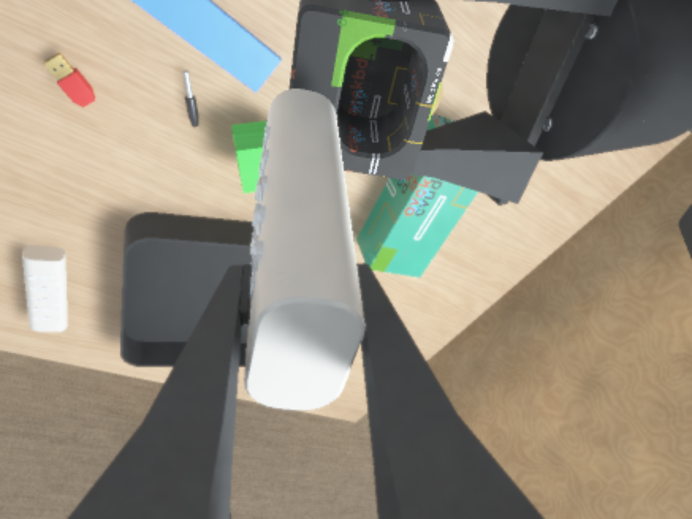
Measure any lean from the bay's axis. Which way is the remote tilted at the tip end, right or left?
Left
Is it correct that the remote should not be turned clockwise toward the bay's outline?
Yes
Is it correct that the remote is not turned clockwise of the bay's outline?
No
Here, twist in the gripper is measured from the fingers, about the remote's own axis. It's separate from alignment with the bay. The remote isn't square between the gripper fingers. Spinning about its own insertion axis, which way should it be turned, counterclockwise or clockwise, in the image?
counterclockwise
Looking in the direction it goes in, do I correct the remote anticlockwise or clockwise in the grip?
anticlockwise
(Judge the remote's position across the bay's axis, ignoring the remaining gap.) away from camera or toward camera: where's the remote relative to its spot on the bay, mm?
away from camera, 9 mm
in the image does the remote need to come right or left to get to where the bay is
right
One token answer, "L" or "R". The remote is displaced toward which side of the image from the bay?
L
